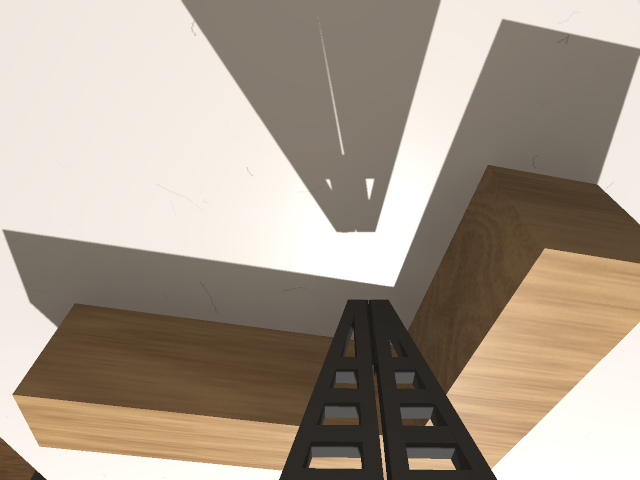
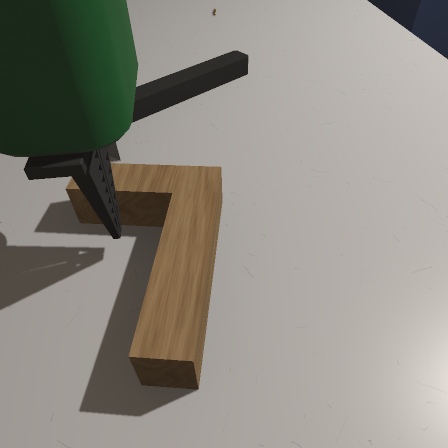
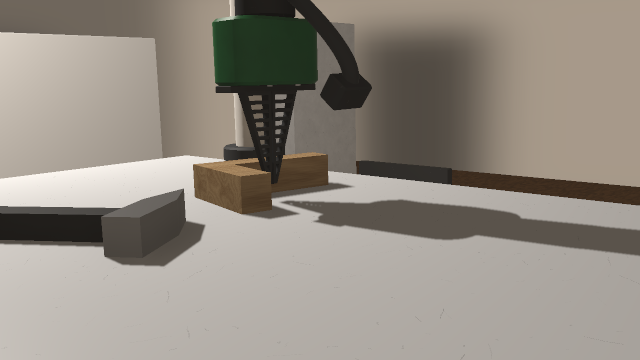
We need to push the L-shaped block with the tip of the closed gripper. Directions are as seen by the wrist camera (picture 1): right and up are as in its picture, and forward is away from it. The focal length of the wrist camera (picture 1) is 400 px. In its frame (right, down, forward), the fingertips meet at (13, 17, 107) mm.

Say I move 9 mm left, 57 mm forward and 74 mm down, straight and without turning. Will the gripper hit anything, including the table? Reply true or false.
true
